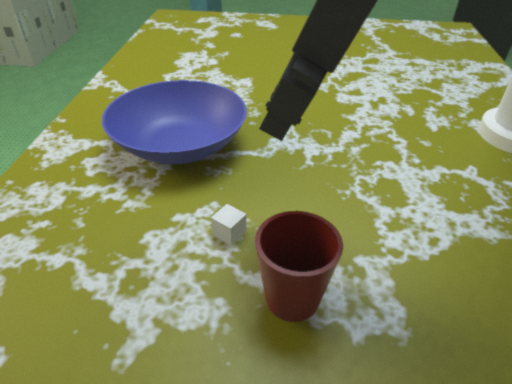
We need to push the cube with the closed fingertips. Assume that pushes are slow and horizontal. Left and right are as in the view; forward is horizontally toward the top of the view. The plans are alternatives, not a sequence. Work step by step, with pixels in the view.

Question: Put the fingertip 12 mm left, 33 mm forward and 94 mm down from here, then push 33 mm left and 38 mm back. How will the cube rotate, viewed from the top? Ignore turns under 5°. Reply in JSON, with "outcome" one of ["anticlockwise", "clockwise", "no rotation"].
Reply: Center of mass: (229, 224)
Path: (257, 191) to (223, 216)
Looking along the push, its line passes 12 mm right of the center of mass.
Pushing on the right turns it counterclockwise.
Answer: {"outcome": "anticlockwise"}

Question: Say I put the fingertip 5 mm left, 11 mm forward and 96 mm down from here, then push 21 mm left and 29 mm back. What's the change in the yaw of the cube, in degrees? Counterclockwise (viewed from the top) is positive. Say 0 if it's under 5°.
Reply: Center of mass: (229, 224)
Path: (263, 206) to (241, 227)
Looking along the push, its line passes 10 mm left of the center of mass.
Pushing on the left turns it clockwise.
Answer: -28

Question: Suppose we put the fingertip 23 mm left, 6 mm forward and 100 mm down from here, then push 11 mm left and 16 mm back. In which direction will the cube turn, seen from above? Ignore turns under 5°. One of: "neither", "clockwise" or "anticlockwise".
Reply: Center of mass: (229, 224)
Path: (245, 213) to (234, 224)
The line of the push goes through the center of mass.
That leaves almost no lever to turn it.
Answer: neither
